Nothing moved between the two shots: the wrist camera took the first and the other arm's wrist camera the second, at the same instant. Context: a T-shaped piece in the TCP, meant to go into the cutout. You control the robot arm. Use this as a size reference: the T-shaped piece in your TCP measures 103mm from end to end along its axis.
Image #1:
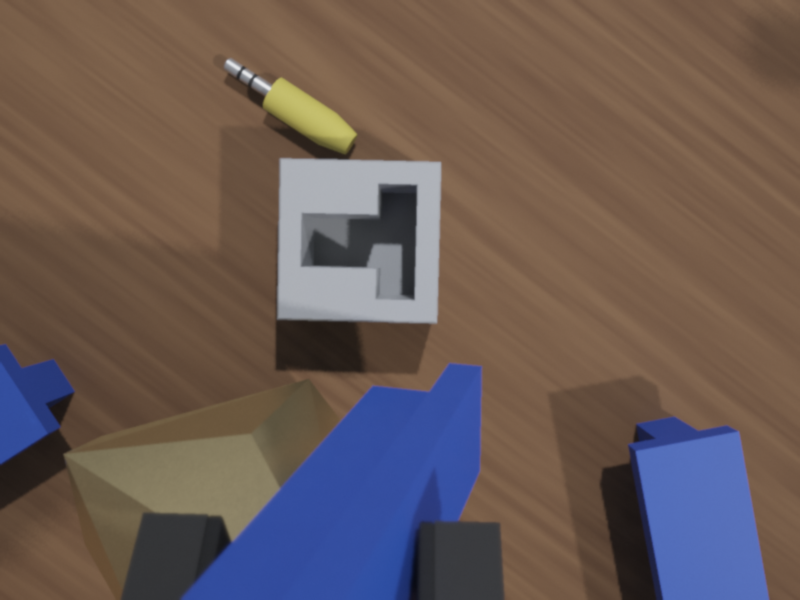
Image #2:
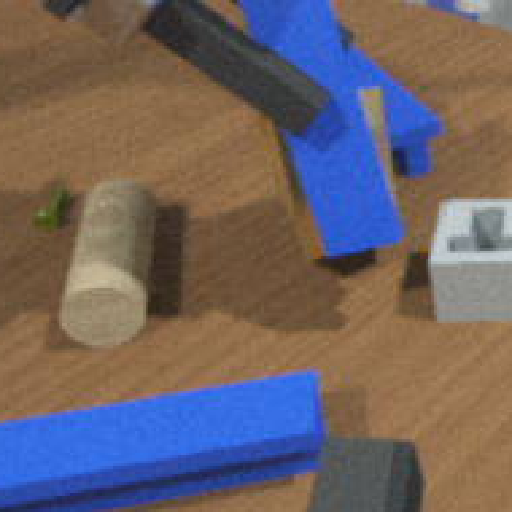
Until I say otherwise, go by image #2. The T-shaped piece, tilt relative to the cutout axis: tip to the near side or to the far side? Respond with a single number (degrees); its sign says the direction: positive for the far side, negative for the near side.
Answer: -18
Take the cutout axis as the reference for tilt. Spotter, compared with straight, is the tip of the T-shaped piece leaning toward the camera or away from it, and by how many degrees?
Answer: Toward the camera, 18°
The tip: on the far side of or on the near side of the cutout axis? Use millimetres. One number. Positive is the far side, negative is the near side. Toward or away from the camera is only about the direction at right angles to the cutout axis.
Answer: -8.8
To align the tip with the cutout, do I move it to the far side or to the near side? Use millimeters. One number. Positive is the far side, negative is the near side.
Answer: 8.8
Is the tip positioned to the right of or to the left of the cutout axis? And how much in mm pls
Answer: left, 39.2 mm
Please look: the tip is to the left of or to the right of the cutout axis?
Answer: left
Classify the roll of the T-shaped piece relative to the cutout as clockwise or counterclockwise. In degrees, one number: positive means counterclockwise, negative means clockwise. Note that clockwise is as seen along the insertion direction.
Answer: 0
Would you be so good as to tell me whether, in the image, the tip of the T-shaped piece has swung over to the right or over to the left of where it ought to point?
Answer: It has swung 10° over to the right.
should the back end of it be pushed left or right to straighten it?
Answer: right
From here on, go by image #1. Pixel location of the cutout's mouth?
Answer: (358, 241)
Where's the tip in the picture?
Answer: (426, 413)
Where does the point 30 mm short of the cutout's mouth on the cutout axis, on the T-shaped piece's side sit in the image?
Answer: (347, 237)
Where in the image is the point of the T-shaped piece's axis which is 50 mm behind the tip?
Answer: (342, 538)
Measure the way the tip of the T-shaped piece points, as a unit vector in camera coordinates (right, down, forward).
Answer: [0.29, -0.26, 0.92]
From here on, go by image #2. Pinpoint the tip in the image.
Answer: (371, 236)
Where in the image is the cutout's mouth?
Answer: (486, 229)
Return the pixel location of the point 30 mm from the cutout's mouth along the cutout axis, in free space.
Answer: (480, 157)
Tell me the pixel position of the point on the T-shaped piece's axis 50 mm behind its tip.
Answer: (323, 93)
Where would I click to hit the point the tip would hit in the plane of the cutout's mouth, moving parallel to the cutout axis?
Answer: (374, 258)
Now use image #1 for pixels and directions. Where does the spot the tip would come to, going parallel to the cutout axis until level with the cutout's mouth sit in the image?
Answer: (425, 405)
